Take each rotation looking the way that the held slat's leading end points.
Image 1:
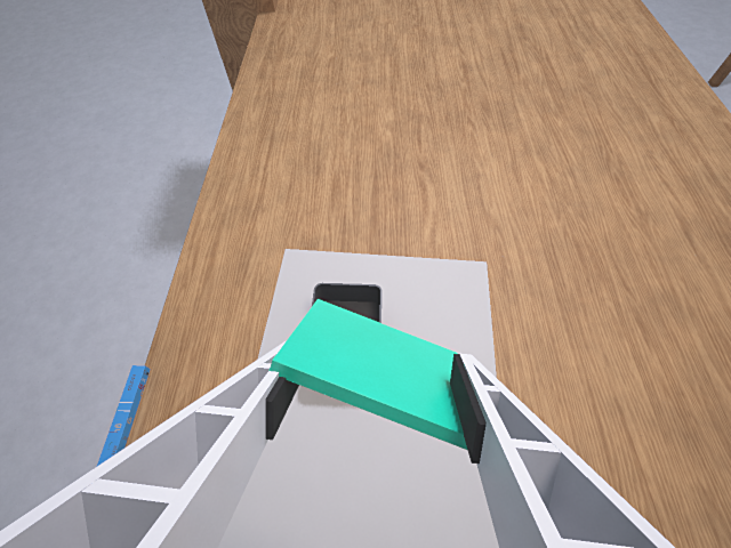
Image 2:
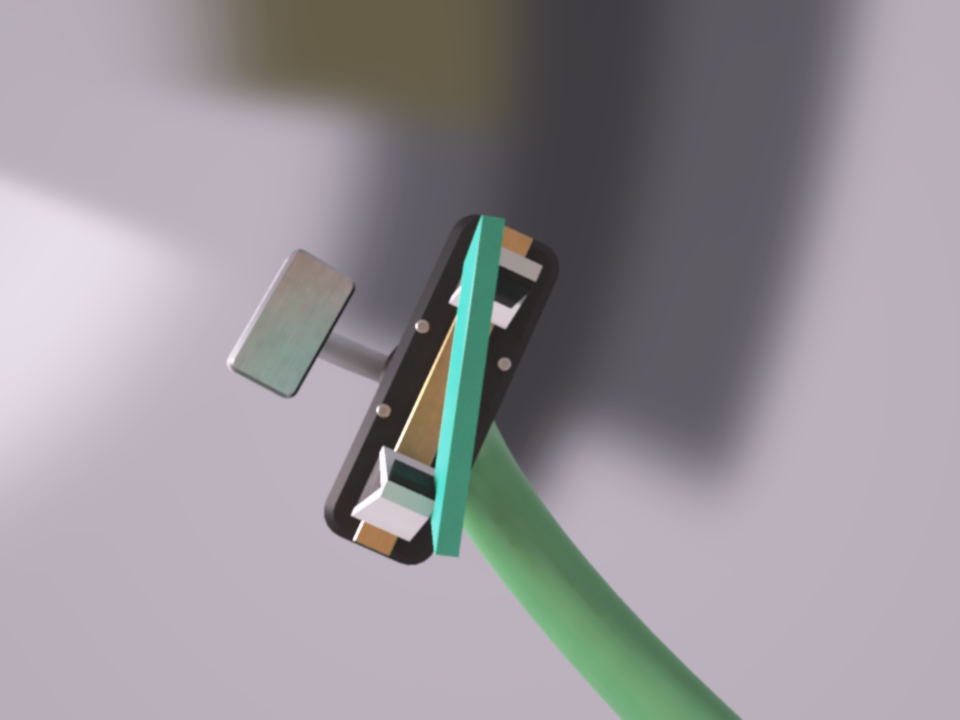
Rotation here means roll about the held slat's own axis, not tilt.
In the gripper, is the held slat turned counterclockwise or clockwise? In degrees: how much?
17 degrees clockwise
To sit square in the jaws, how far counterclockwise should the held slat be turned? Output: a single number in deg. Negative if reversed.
17
